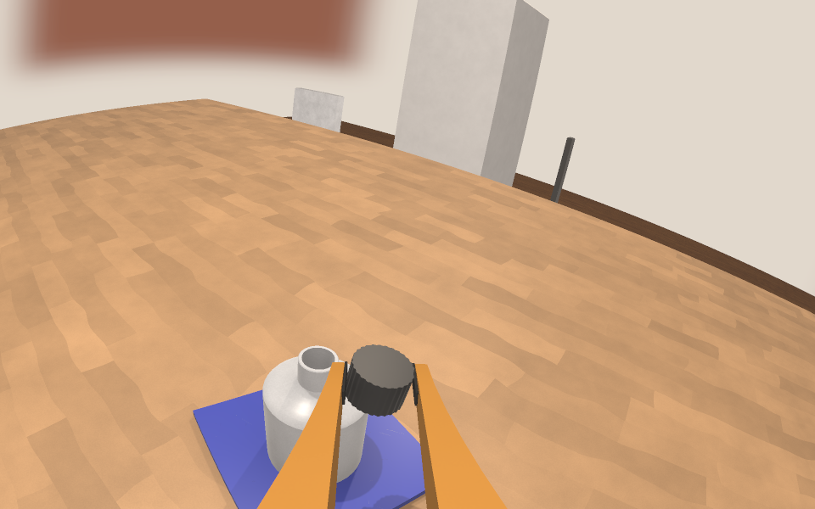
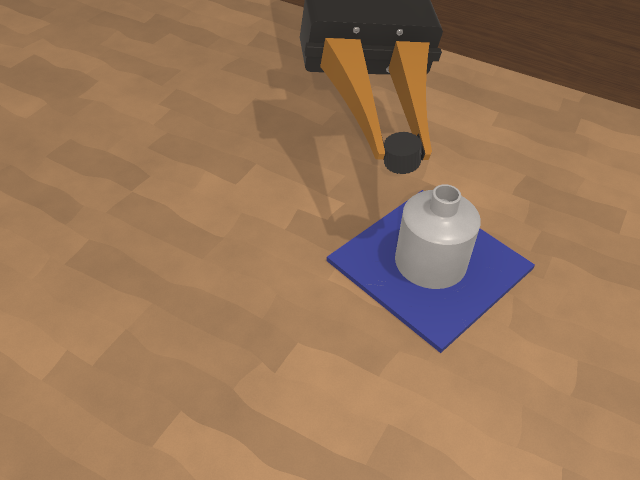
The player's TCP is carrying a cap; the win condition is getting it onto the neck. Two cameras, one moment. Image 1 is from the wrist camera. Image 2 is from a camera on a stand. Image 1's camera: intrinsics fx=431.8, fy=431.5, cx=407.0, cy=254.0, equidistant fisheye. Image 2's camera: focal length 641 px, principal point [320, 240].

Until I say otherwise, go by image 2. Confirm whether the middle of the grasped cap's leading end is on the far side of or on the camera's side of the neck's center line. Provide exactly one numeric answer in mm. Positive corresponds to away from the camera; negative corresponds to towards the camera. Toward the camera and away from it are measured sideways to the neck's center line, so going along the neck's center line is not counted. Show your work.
Image 2: bottom at [402, 161], neck at [447, 193]
Image 1: bottom at [373, 393], neck at [318, 358]
Let g be the gap along the axis, d the offset away from image 2's camera, and s the offset to the right in image 2
s ≈ -33.6 mm
In image 2 it looks 14.8 mm out along the axis: 0.75 g + 0.66 d + 0.03 s = 14.8
In image 1 it looks -13.2 mm out along the axis: 0.75 g - 0.59 d + 0.29 s = -13.2
Solving: g = 7.5 mm, d = 15.4 mm
Answer: 15.4

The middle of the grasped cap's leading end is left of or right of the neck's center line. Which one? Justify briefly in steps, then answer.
Bottom at [402, 161], neck at [447, 193]
Gap along the axis ≈ 7.6 mm
Pushed straight on, it lands at [401, 170]
Its miss has a component of 49.7 px left
Scale that way ≈ 1.48 px/mm
Offset = 49.7 / 1.48 = 33.6 mm
Answer: Left

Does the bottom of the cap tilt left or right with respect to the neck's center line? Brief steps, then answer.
Bottom at [402, 161]
10 mm back along its center line: [402, 150]
If it were straight, that would be at [404, 150]
The difference has a component of 1.8 px left
At about 1.49 px/mm, that's 1.8 / 1.49 = 1.2 mm
Its top leans asin(1.2 / 10) = 7° that way, so its bottom points right
Answer: Right

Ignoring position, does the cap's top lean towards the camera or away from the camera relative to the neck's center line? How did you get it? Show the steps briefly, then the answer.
If it were straight, the cap would be seen about 51° from end-on
It's seen about 48° from end-on
Its top leans 51 - 48 = 3° towards the camera, so its bottom points away from the camera
Answer: Towards
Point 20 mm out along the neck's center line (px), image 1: [320, 324]
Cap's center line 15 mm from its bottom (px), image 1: [383, 367]
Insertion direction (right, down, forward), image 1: [-0.16, 0.89, 0.44]
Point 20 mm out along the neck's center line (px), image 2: [452, 171]
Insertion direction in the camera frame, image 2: [-0.03, 0.68, 0.73]
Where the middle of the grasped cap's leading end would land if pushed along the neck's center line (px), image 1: [371, 405]
